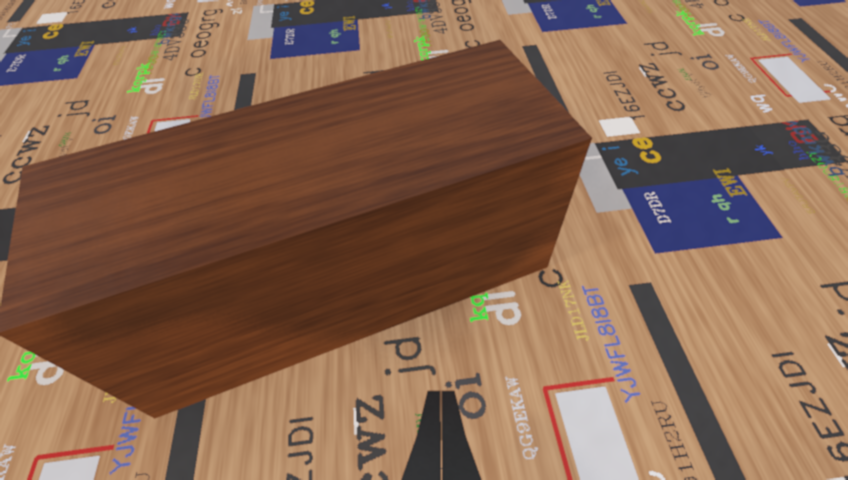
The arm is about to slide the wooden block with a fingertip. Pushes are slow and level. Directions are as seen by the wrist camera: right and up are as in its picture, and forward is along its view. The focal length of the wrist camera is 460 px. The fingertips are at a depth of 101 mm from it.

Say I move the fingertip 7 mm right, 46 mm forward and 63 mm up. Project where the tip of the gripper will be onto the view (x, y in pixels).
[456, 163]

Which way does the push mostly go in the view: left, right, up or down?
up

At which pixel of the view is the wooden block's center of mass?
[330, 225]

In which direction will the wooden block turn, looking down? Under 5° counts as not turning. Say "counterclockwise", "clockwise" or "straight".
counterclockwise
